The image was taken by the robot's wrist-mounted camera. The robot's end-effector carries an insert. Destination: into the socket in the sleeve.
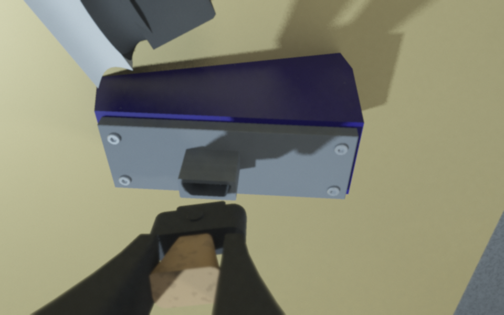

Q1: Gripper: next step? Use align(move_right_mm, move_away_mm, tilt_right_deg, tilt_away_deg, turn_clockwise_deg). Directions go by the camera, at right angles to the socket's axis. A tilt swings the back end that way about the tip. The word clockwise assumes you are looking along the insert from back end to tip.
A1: align(0.1, 0.1, 0, 15, 10)
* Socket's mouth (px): [207, 190]
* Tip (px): [202, 210]
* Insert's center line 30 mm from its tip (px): [190, 270]
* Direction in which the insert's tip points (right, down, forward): [0.01, -0.46, 0.89]
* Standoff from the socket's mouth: 10 mm
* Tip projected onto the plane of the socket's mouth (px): [206, 189]
